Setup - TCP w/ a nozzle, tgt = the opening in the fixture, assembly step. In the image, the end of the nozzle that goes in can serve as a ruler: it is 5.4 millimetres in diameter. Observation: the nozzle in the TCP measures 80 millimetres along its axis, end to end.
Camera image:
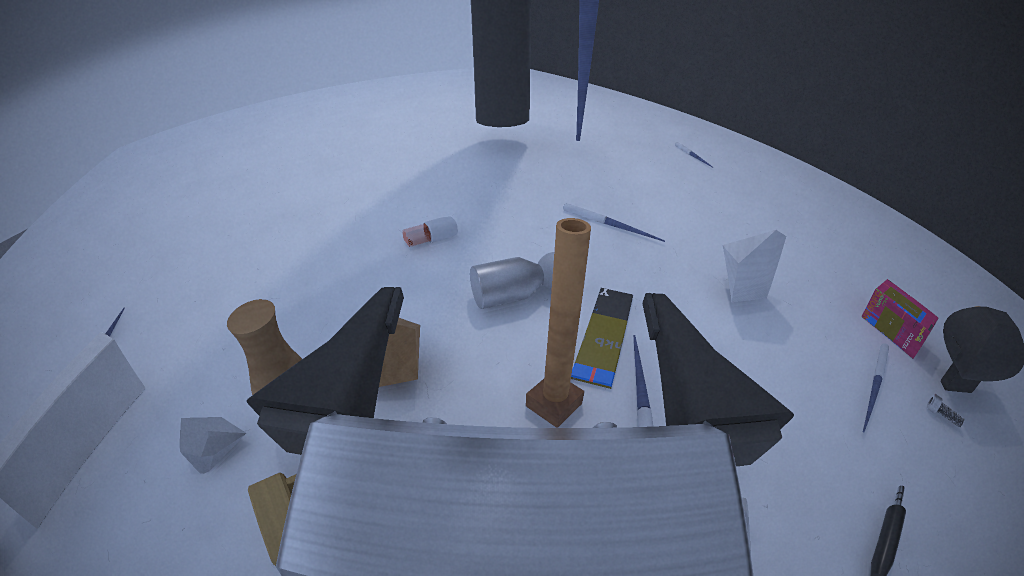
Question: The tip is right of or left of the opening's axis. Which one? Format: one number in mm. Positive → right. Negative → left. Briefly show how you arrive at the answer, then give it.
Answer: Tip at [578, 140], opening at [573, 225]
Gap along the axis ≈ 24.2 mm
Pushed straight in, it lands at [571, 220]
Its miss has a component of 2.4 px left
Scale that way ≈ 3.48 px/mm
Offset = 2.4 / 3.48 = 0.7 mm
So: -0.7

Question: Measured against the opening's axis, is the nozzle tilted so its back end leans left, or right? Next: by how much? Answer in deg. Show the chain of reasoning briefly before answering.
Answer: Tip at [578, 140]
30 mm back along its center line: [587, 29]
If it were straight, that would be at [584, 28]
The difference has a component of 2.7 px right
At about 4.1 px/mm, that's 2.7 / 4.1 = 0.7 mm
Its back end leans asin(0.7 / 30) = 1° that way, so its tip points left
So: Right, 1 degree

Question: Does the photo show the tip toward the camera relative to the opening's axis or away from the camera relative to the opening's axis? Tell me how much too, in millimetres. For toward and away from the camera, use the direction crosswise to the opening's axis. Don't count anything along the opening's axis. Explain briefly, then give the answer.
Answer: Tip at [578, 140], opening at [573, 225]
Gap along the axis ≈ 24.2 mm
Pushed straight in, it lands at [571, 220]
Its miss has a component of 5.1 px away from the camera
Scale that way ≈ 1.57 px/mm
Offset = 5.1 / 1.57 = 3.2 mm
So: Away, 3.2 mm

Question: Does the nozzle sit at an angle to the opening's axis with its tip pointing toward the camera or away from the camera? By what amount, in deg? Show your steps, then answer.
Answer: If it were straight, the nozzle would be seen about 74° from end-on
It's seen about 71° from end-on
Its back end leans 74 - 71 = 3° toward the camera, so its tip points away from the camera
So: Away, 3 degrees

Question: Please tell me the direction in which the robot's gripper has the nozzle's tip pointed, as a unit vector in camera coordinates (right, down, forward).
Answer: [-0.02, 0.78, 0.63]
